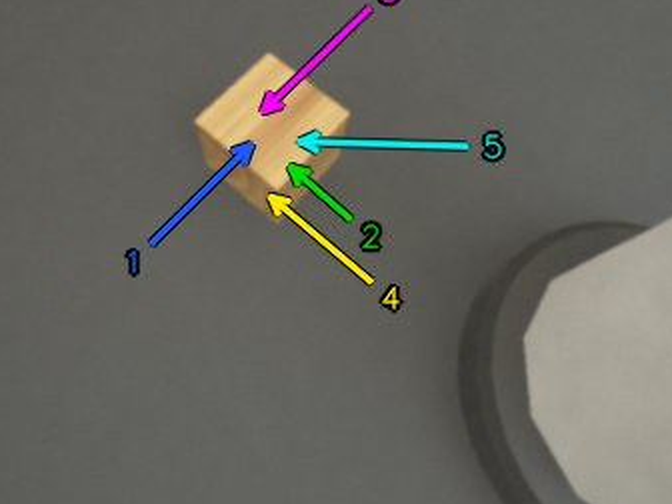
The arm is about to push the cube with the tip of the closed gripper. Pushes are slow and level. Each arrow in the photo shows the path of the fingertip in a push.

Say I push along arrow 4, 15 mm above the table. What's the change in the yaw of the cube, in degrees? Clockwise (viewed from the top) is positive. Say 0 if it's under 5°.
21
